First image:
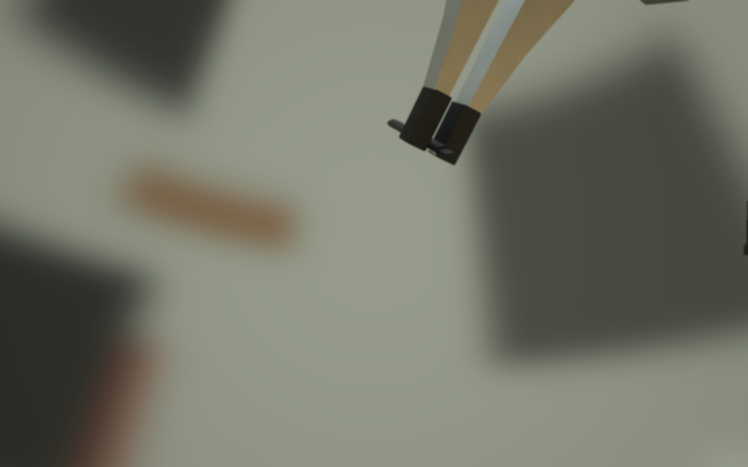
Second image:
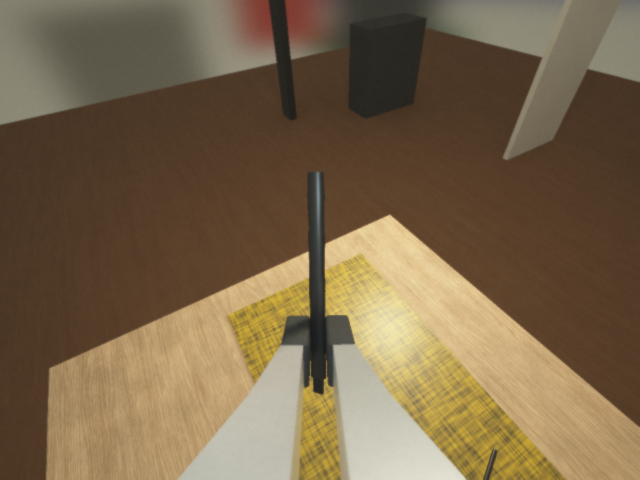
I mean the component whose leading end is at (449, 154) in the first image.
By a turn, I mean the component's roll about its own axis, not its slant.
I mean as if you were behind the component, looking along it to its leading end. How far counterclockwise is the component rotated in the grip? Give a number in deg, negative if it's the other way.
-29.6

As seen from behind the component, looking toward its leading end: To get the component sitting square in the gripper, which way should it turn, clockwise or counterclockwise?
counterclockwise

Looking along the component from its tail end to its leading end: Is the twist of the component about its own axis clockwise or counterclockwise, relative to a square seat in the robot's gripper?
clockwise

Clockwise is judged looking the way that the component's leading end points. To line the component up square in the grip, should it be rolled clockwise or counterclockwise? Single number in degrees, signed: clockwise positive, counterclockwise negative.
-29.6
